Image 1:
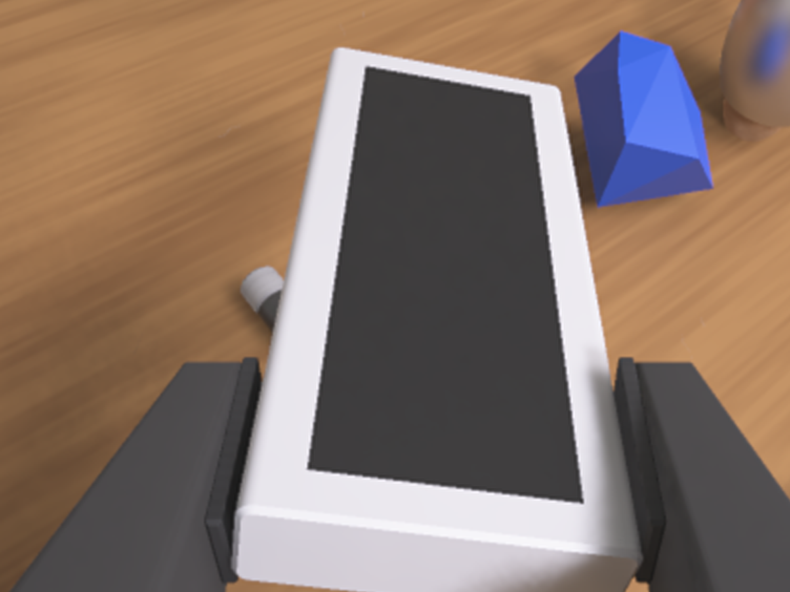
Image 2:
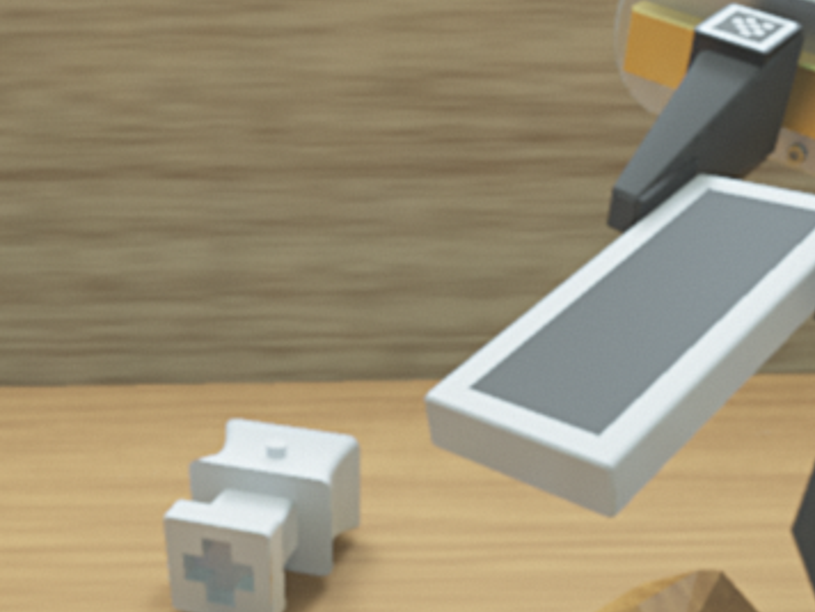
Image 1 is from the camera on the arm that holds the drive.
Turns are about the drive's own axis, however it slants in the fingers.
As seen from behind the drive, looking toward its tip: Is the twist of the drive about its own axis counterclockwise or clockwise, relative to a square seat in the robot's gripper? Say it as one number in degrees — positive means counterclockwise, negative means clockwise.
-11
